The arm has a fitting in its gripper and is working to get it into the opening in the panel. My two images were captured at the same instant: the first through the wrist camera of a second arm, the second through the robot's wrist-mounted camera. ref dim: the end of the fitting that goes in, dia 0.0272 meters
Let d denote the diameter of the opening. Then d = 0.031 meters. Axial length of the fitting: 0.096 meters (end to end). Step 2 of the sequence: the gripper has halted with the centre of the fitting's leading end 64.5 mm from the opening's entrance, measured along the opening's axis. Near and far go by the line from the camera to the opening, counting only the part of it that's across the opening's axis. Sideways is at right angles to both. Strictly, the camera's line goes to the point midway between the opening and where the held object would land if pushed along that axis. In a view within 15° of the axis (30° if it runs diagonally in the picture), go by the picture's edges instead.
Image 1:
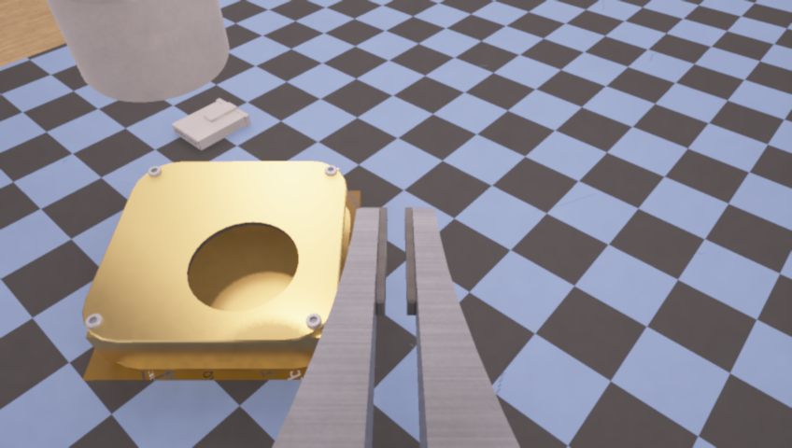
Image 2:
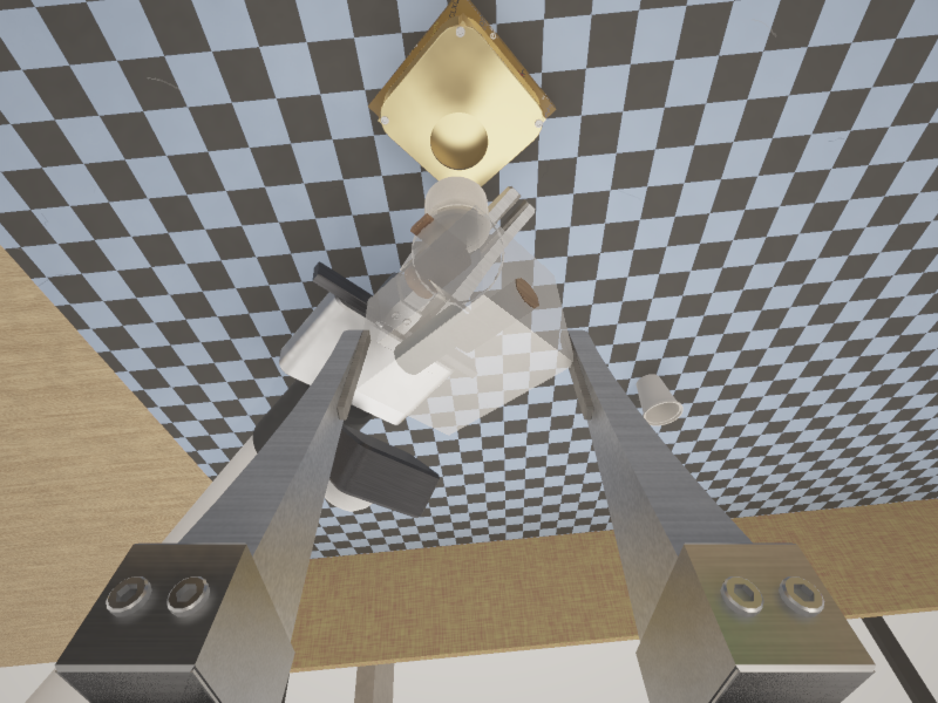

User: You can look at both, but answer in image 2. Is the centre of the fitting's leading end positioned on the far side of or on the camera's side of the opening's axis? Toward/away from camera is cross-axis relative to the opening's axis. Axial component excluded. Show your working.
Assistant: Image 2: tip at (456, 203), opening at (459, 142)
Image 1: tip at (159, 62), opening at (243, 263)
Let g be the gap along the axis, d the offset away from image 2's camera, and s the offset to the right in image 2
s ≈ -0.8 mm
In image 2 it looks 24.5 mm out along the axis: 0.41 g + 0.91 d = 24.5
In image 1 it looks 42.2 mm out along the axis: 0.63 g - 0.74 d + 0.23 s = 42.2
Solving: g = 64.7 mm, d = -2.2 mm
So: camera's side
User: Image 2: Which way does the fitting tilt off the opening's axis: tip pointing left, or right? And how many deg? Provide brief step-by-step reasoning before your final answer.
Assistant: Tip at (456, 203)
50 mm back along its center line: (459, 277)
If it were straight, that would be at (454, 278)
The difference has a component of 4.8 px right
At about 2.75 px/mm, that's 4.8 / 2.75 = 1.7 mm
Its back end leans asin(1.7 / 50) = 2° that way, so its tip points left
So: left, 2°
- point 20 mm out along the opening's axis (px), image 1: (226, 217)
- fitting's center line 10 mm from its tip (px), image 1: (142, 13)
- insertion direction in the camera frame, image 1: [0.01, 0.65, 0.76]
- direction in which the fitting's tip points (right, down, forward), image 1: [-0.01, 0.66, 0.75]
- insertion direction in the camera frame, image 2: [0.00, -0.74, 0.67]
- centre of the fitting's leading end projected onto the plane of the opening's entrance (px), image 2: (457, 138)
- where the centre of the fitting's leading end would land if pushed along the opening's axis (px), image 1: (236, 260)
